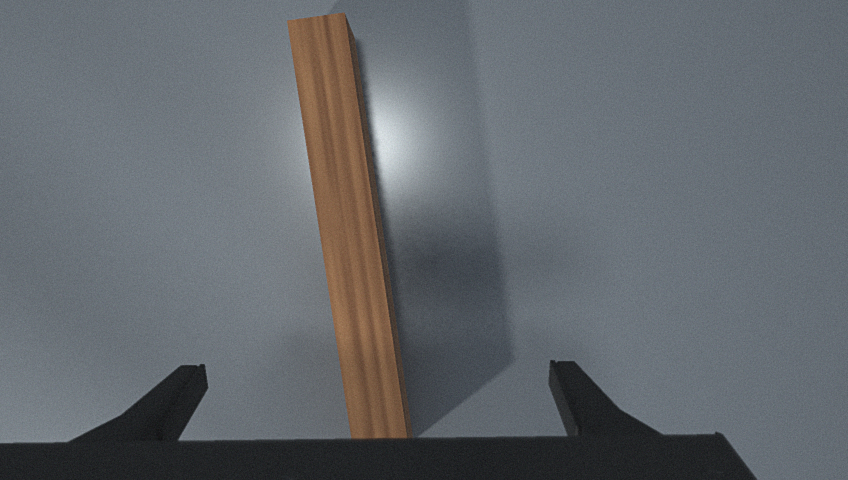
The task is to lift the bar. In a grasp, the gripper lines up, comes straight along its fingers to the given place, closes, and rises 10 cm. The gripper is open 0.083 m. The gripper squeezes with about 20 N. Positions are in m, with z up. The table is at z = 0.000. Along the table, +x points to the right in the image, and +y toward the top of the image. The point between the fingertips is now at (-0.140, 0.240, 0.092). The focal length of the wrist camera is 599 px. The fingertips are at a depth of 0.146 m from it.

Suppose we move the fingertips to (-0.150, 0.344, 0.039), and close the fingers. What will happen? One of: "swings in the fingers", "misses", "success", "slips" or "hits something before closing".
misses
